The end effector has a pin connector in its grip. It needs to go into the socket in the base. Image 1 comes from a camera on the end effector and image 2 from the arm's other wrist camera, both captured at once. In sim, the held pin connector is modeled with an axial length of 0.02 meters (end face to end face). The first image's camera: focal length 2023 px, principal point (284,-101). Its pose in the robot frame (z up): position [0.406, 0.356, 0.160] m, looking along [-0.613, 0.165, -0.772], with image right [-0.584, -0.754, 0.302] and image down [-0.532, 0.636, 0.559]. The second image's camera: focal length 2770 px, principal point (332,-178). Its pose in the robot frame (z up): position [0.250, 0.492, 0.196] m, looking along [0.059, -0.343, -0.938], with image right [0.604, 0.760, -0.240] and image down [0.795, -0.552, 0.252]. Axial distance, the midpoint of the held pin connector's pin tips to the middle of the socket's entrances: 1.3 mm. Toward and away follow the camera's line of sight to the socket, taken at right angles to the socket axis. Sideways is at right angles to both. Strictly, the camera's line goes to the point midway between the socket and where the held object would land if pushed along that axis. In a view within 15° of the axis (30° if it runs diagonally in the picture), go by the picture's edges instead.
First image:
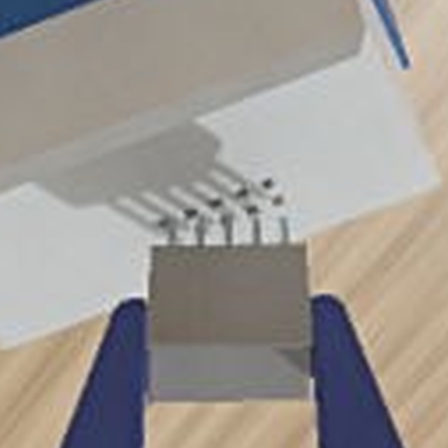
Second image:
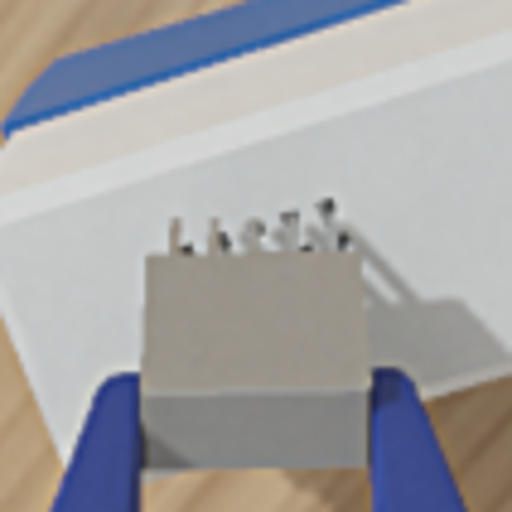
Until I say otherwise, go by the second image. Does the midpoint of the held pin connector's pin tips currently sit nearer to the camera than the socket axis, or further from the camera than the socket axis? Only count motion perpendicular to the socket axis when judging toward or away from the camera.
nearer
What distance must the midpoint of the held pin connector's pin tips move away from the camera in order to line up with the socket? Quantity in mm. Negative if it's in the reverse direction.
+1.1
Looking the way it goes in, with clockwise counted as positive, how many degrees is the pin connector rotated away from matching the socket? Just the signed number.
+21
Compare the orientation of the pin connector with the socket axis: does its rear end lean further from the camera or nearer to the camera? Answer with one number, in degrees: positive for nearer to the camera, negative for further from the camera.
-10
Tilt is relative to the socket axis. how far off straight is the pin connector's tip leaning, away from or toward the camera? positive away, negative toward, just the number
-10°
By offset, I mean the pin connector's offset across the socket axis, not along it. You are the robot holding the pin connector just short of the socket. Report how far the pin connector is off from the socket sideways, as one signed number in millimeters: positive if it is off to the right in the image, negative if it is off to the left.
-0.9 mm
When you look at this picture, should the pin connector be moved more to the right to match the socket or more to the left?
right
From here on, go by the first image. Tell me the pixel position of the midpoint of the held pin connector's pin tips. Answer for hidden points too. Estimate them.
(228,232)
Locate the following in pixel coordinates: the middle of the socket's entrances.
(220,212)
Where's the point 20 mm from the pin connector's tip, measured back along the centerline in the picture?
(229,371)
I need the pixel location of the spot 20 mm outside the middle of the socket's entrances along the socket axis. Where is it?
(257,386)
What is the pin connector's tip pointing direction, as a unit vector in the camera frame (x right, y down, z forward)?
[-0.03, -0.43, 0.90]
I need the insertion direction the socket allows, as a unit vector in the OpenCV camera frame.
[-0.18, -0.61, 0.77]
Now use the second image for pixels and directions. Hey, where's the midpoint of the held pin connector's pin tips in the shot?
(253,237)
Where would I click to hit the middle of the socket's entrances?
(263,249)
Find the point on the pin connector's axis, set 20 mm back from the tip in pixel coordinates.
(256,426)
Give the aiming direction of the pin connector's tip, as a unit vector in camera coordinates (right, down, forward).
[-0.03, -0.43, 0.90]
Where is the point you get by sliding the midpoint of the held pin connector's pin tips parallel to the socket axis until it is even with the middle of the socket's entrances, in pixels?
(256,230)
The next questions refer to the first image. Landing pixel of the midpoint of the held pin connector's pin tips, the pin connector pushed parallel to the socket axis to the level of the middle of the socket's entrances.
(225,221)
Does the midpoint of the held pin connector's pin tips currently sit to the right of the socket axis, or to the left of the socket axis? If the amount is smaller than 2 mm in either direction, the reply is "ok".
ok
